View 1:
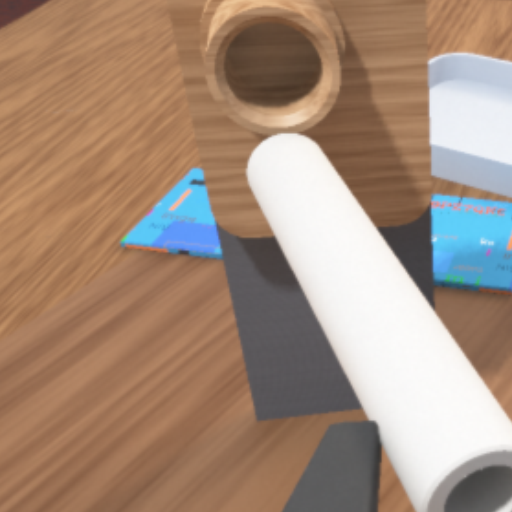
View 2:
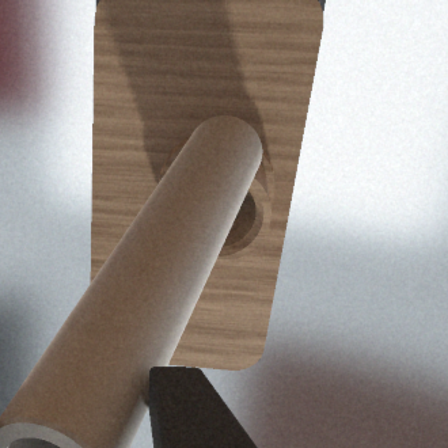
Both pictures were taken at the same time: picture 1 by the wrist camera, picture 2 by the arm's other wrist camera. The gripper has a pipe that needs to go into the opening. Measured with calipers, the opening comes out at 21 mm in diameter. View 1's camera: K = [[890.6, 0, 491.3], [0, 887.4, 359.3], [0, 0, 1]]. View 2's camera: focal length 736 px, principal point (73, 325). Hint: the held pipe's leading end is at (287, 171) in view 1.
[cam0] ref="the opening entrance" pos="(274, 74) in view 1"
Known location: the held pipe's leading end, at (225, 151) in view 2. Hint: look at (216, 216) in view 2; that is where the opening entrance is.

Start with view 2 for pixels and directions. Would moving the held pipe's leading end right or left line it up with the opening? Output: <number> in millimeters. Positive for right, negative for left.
-2.6
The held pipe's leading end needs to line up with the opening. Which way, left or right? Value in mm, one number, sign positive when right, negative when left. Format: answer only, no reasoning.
-2.6
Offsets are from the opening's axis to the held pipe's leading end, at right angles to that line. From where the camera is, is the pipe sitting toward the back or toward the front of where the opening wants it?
front
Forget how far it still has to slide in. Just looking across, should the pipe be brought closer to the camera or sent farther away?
farther away
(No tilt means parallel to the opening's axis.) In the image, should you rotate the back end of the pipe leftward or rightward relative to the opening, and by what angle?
Rightward, 13°
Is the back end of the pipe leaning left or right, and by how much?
Left, 13°
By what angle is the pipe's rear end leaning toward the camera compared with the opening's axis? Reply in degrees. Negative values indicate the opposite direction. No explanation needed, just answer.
0
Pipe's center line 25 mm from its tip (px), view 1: (316, 220)
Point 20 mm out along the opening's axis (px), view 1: (274, 112)
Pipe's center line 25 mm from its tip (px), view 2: (200, 195)
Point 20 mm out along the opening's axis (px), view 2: (216, 253)
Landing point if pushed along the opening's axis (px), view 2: (224, 143)
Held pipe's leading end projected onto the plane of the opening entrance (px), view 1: (287, 160)
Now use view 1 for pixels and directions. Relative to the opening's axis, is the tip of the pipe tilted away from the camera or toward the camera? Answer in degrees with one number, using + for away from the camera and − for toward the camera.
3
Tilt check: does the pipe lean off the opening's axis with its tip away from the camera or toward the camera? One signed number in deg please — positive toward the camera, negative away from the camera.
-3
